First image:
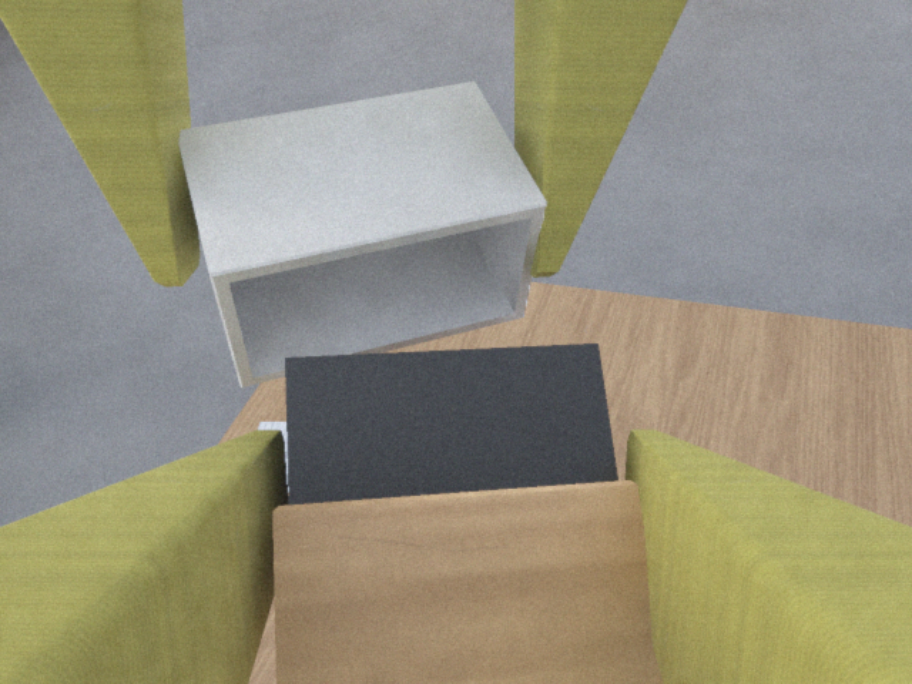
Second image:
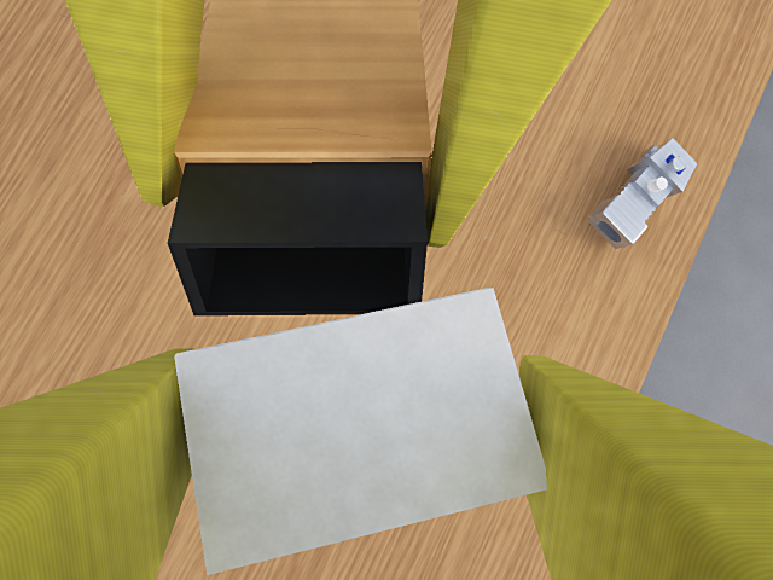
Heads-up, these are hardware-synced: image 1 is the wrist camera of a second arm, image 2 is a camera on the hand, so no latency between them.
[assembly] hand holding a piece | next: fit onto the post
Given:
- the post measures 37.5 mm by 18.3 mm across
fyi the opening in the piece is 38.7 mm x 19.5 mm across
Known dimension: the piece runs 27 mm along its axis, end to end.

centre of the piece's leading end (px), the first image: (388, 299)
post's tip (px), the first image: (437, 370)
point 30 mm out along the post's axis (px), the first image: (420, 164)
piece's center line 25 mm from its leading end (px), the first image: (340, 177)
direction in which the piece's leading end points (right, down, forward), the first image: [0.34, 0.76, -0.55]
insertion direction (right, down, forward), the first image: [0.09, 0.95, -0.29]
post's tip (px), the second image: (303, 281)
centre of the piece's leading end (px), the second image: (338, 339)
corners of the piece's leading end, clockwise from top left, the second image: (173, 353), (492, 286), (463, 328), (208, 383)
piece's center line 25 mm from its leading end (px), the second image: (376, 513)
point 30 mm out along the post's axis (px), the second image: (291, 466)
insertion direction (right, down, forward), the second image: [-0.02, -0.80, 0.60]
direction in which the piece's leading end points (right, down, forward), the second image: [-0.23, -0.93, 0.28]
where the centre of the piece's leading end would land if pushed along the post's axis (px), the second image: (340, 283)
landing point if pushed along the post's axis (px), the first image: (393, 374)
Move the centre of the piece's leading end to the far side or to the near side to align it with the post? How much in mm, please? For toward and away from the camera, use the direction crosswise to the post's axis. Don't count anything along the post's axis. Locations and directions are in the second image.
near side, 0.2 mm
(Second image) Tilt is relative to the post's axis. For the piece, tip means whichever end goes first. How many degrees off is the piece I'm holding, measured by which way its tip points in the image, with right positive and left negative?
-14.1°
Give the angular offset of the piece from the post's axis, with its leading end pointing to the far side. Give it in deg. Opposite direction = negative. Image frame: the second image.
-19.1
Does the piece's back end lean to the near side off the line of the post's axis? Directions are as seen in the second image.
no
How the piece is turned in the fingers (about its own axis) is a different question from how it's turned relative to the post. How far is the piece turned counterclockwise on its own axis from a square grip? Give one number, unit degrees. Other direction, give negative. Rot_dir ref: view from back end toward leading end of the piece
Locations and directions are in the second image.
-1.1
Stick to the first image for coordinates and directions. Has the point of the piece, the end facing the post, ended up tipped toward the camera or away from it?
Toward the camera
